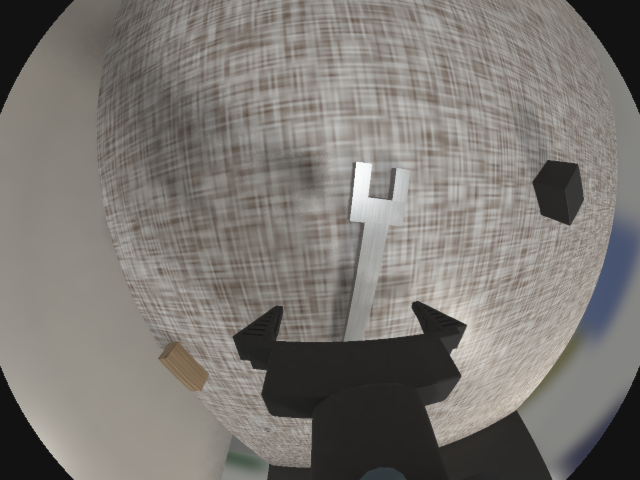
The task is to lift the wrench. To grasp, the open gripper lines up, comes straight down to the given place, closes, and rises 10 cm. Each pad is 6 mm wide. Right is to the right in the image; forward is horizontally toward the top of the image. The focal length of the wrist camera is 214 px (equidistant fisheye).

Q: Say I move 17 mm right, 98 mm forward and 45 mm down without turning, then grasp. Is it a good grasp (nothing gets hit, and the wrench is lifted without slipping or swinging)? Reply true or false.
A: false
